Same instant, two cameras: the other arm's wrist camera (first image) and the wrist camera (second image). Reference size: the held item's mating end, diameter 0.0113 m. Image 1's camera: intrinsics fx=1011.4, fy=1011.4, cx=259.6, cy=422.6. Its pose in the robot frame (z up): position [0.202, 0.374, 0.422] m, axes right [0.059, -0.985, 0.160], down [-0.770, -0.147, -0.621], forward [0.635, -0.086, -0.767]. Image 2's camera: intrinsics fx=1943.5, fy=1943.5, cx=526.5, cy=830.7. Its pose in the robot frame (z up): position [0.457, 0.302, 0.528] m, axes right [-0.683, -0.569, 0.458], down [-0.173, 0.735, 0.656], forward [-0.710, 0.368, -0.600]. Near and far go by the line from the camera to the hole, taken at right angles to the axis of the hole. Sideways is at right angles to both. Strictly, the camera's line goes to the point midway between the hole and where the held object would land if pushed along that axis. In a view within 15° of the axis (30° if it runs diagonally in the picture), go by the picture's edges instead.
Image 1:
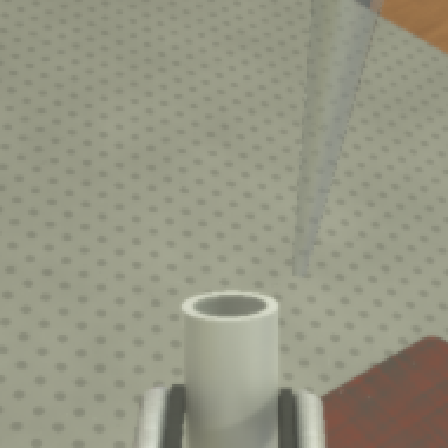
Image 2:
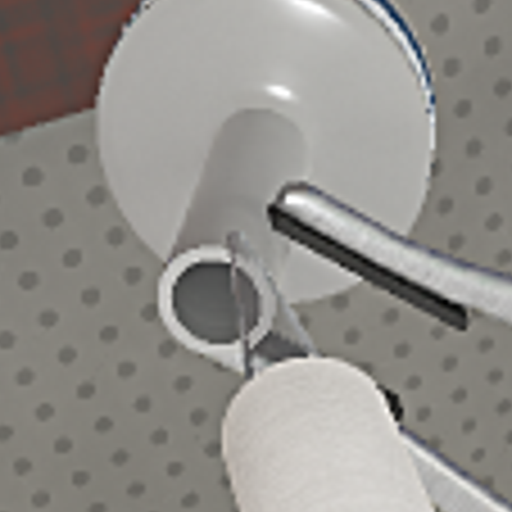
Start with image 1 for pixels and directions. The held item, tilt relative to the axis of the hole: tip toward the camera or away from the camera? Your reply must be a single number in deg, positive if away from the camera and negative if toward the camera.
12.6

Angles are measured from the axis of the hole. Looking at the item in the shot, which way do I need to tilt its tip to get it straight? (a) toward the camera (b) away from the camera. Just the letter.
a

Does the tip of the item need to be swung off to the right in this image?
Yes.

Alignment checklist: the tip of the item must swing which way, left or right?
right

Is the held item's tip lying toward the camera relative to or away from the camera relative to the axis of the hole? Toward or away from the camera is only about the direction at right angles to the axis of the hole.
Away

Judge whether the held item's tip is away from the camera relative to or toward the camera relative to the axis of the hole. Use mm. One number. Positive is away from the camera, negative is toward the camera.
2.8
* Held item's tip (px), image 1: (298, 273)
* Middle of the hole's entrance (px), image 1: (229, 305)
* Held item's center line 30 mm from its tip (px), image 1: (332, 83)
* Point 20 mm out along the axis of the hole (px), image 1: (227, 175)
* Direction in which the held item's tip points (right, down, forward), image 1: [-0.13, 0.80, 0.59]
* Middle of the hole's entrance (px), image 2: (216, 302)
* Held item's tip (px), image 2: (236, 238)
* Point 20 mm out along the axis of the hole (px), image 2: (195, 370)
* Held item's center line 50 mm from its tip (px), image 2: (302, 422)
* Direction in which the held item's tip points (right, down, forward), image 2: [-0.25, -0.62, 0.74]
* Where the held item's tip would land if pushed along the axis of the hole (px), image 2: (240, 226)
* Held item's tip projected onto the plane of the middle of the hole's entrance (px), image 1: (298, 299)
